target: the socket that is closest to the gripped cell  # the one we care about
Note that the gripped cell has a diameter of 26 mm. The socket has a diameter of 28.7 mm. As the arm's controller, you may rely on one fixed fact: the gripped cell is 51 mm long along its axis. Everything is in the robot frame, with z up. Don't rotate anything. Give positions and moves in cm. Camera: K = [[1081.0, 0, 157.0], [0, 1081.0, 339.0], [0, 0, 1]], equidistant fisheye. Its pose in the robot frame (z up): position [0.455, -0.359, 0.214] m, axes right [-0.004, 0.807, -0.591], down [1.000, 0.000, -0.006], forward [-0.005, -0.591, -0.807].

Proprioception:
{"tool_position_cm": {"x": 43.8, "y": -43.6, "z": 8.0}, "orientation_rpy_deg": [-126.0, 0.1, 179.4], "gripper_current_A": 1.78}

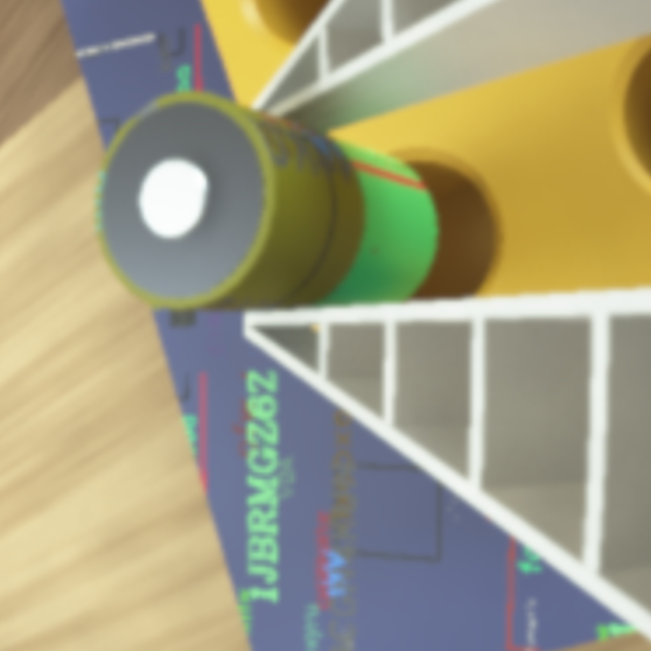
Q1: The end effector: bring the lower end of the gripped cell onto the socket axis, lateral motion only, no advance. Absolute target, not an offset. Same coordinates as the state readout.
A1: {"x": 43.7, "y": -43.5, "z": 8.0}

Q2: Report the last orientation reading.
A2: [-126.0, 0.1, 179.4]
